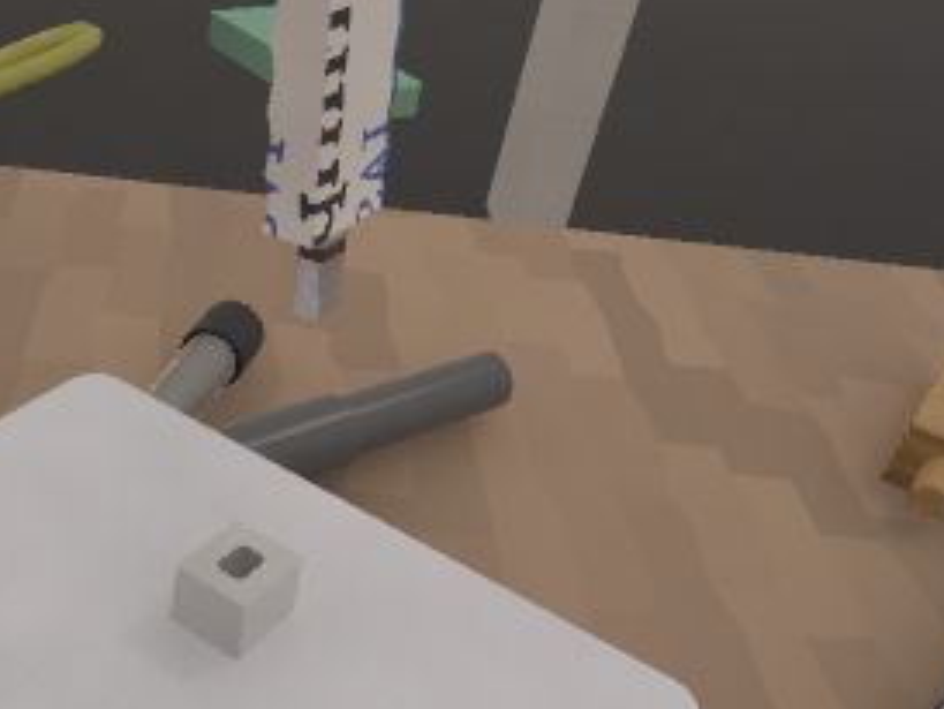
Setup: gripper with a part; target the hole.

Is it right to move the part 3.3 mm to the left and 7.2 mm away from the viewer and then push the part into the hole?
No. That move goes the wrong way. Tilt the part's top 5 degrees to the right, pivoting on its lower end. Shift the part 3.3 mm to the left and 7.2 mm toward the viewer. Then push it straight in.
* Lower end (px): [317, 310]
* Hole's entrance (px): [241, 561]
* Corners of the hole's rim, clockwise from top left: [213, 565], [241, 542], [268, 558], [240, 581]
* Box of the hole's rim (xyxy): [213, 542, 268, 581]
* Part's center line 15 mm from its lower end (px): [329, 161]
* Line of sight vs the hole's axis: 48 degrees
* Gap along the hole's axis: 28.0 mm
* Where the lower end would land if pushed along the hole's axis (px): [277, 525]
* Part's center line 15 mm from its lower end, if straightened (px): [343, 164]
